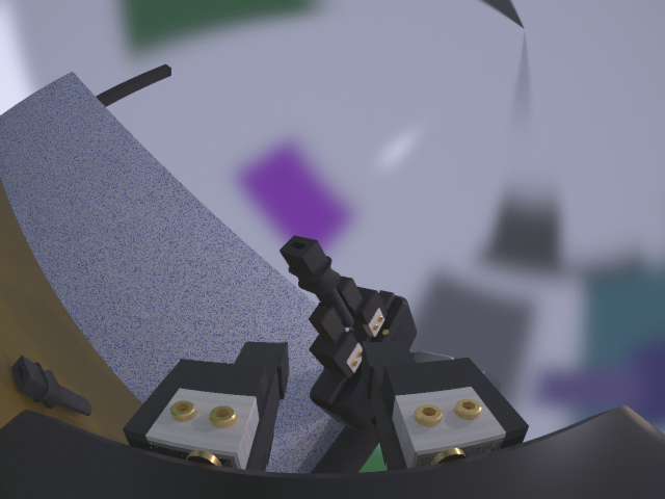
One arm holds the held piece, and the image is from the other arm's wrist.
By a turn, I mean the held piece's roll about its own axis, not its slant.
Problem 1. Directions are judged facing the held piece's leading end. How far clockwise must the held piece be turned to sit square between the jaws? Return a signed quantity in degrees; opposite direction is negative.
-6

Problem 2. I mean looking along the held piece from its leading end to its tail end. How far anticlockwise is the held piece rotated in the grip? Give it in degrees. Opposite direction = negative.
-6
